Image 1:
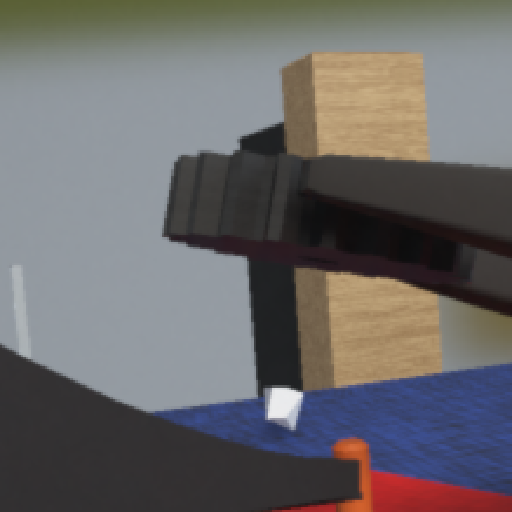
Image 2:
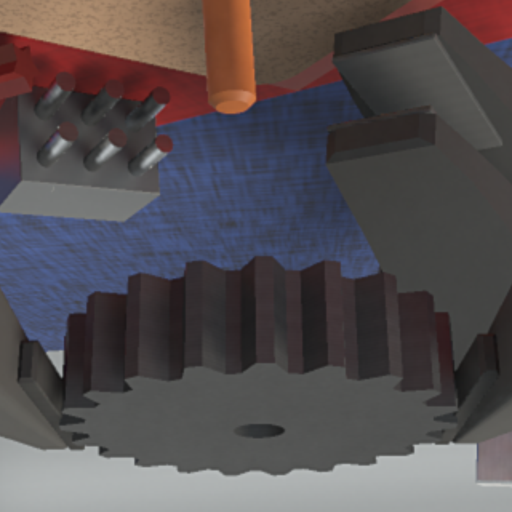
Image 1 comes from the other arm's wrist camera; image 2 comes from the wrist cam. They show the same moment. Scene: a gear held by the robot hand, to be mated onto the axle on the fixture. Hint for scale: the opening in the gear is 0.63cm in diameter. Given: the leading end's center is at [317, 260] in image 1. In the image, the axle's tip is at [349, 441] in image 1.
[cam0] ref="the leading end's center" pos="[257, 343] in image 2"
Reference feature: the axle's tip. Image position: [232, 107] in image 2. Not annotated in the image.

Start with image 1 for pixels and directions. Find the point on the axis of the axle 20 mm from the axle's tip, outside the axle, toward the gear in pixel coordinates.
[341, 313]
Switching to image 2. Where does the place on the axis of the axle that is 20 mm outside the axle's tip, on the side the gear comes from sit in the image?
[242, 269]
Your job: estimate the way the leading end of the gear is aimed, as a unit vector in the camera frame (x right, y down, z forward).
[-0.01, -0.95, 0.30]
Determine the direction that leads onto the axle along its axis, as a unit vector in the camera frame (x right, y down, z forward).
[-0.06, -1.00, 0.06]
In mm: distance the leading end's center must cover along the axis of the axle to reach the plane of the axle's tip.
28.5 mm
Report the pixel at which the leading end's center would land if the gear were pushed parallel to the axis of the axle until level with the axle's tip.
[243, 117]
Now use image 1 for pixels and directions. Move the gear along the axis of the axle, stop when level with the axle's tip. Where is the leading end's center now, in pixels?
[330, 446]
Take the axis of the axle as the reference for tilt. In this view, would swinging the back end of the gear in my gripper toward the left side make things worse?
No
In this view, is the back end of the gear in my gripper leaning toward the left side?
No
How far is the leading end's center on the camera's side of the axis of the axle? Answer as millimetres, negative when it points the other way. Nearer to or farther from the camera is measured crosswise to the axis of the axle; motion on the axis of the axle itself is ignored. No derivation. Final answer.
+2.3
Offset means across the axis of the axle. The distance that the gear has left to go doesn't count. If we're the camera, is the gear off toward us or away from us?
toward us
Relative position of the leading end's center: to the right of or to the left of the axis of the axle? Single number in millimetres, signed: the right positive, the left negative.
-3.0
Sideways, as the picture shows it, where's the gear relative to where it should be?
Too far left
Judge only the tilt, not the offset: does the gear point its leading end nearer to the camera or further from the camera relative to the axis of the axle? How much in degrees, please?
nearer, 7 degrees
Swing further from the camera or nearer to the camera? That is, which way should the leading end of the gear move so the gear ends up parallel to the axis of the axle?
further
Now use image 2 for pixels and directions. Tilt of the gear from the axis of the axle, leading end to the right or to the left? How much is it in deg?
right, 3 degrees
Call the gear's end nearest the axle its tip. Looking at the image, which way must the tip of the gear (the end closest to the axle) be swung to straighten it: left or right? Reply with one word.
left
